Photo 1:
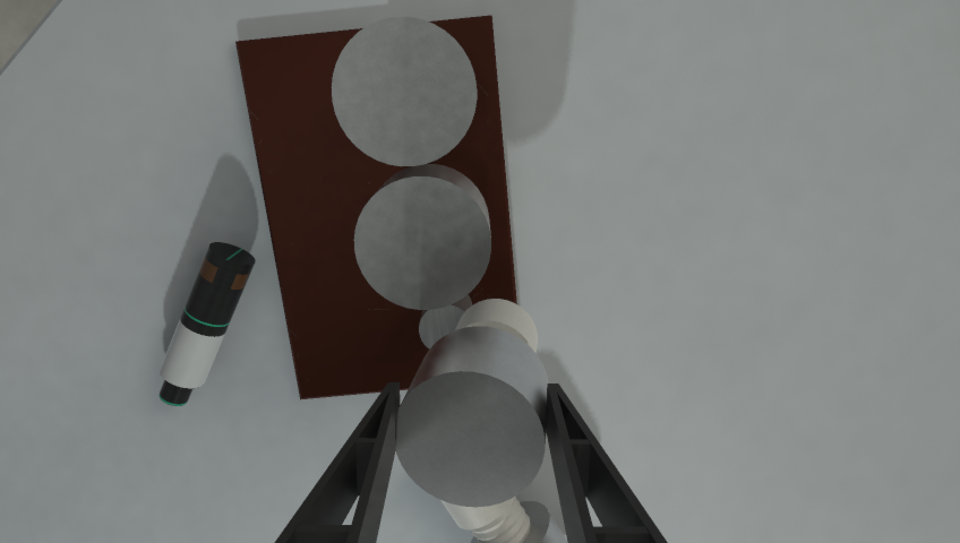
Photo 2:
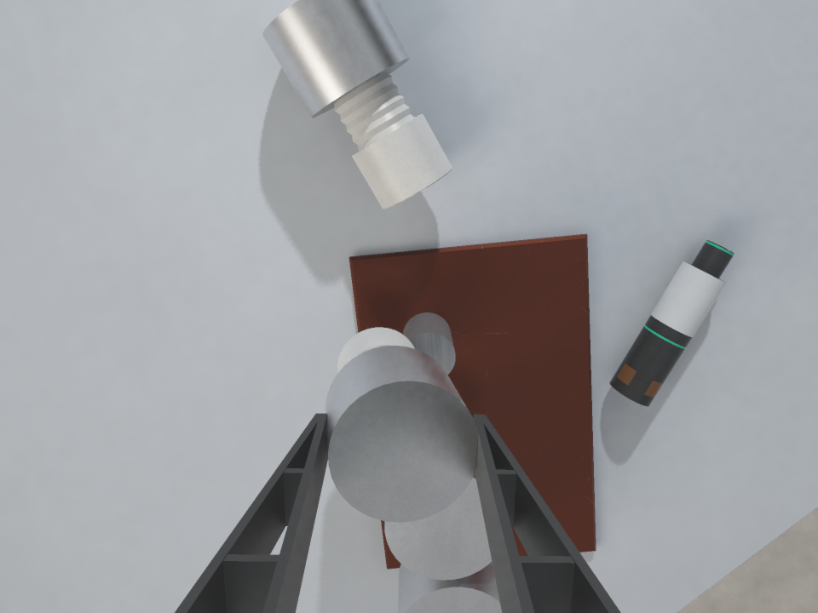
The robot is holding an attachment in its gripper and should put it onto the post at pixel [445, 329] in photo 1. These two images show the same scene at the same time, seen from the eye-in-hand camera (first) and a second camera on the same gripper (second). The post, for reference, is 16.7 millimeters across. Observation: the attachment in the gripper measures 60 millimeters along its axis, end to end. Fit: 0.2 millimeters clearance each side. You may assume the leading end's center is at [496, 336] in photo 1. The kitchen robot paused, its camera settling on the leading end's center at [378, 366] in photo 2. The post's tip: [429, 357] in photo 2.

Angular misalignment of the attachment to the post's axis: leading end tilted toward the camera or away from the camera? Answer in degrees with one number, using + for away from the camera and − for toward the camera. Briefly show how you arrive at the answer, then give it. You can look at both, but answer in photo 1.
Leading end at [496, 336]
50 mm back along its center line: [474, 418]
If it were straight, that would be at [502, 412]
The difference has a component of 6.6 px away from the camera
At about 3.88 px/mm, that's 6.6 / 3.88 = 1.7 mm
Its tail end leans asin(1.7 / 50) = 2° that way, so its leading end points toward the camera
Answer: -2
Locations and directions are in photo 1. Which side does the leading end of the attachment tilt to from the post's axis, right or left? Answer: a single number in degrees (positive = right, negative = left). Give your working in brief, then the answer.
Leading end at [496, 336]
50 mm back along its center line: [474, 418]
If it were straight, that would be at [502, 412]
The difference has a component of 28.2 px left
At about 4.26 px/mm, that's 28.2 / 4.26 = 6.6 mm
Its tail end leans asin(6.6 / 50) = 8° that way, so its leading end points right
Answer: +8
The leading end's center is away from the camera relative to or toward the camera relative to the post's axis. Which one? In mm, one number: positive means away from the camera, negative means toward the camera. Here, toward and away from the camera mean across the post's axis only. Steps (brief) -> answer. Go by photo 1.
Photo 1: leading end at [496, 336], post at [445, 329]
Photo 2: leading end at [378, 366], post at [429, 357]
Let g be the gap along the axis, d the offset away from photo 1's camera, and s the offset to the right in photo 1
s ≈ 15.9 mm
In photo 1 it looks 0.4 mm out along the axis: 0.35 g + 0.93 d - 0.1 s = 0.4
In photo 2 it looks 1.0 mm out along the axis: 0.34 g - 0.93 d - 0.13 s = 1.0
Solving: g = 7.3 mm, d = -0.6 mm
Answer: -0.6
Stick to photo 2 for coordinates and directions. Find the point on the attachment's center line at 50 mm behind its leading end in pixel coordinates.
[399, 433]
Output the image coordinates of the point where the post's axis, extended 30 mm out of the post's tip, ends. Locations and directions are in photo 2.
[433, 394]
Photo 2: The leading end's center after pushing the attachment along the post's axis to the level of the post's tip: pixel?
[379, 358]
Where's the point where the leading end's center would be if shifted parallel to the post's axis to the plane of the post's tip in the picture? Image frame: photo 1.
[496, 328]
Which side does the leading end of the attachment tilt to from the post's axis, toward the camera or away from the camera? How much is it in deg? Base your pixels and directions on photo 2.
away, 2°
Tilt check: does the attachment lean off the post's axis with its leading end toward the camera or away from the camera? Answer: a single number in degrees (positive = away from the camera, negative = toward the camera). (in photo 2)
+2
